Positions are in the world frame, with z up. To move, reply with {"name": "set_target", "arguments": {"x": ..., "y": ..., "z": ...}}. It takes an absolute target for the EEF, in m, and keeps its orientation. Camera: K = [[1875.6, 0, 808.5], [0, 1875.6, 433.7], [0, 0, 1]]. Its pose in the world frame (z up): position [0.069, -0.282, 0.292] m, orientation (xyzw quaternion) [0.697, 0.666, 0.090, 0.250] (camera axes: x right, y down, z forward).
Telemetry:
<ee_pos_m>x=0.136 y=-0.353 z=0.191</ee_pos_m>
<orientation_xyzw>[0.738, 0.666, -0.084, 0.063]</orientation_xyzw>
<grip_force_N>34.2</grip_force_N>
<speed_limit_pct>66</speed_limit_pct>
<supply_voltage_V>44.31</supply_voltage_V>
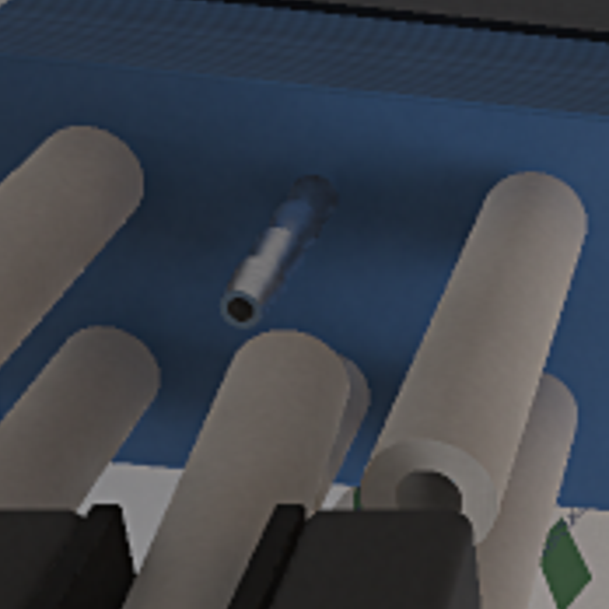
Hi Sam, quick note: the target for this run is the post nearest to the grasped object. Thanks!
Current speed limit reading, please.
66%
